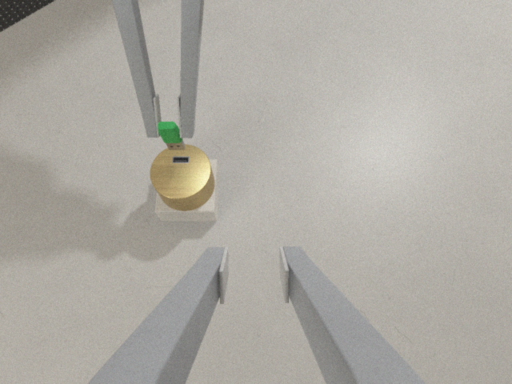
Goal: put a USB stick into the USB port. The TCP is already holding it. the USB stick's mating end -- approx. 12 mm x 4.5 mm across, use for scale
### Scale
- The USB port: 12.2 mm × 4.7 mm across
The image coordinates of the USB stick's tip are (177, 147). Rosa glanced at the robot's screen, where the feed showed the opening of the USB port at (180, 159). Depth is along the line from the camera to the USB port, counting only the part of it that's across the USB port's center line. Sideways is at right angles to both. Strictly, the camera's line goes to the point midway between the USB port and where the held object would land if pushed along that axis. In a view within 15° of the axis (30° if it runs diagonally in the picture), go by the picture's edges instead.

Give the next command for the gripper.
Move the USB stick 1.0 mm left and 2.4 mm towards the camera. Then push it straight in.
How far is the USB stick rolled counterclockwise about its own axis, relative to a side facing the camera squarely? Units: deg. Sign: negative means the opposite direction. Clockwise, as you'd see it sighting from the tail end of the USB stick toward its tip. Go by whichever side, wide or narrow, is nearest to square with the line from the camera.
-27.3
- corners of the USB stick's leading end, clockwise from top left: (169, 145), (185, 144), (184, 150), (169, 150)
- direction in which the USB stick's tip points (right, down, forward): [0.06, 0.40, 0.92]
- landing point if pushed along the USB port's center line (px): (180, 156)
